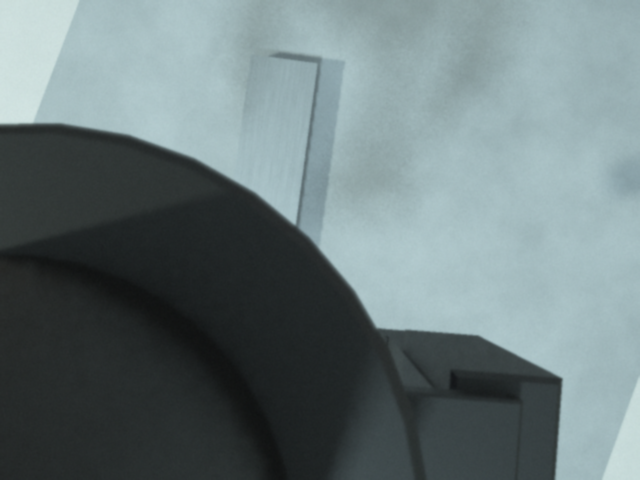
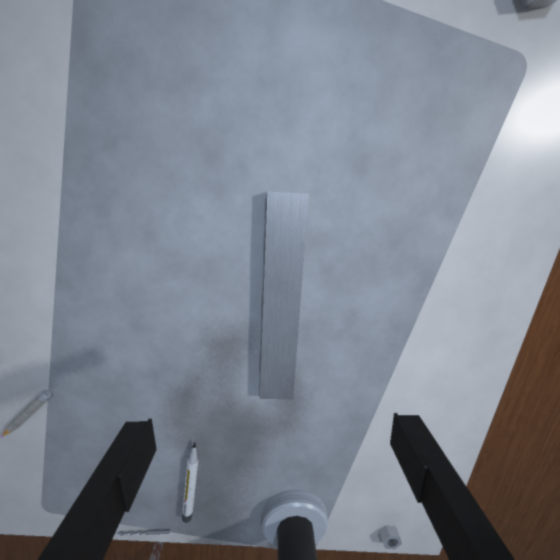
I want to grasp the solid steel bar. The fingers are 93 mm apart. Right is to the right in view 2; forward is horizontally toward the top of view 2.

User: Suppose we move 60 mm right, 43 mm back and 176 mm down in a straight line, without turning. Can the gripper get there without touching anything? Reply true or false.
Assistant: true
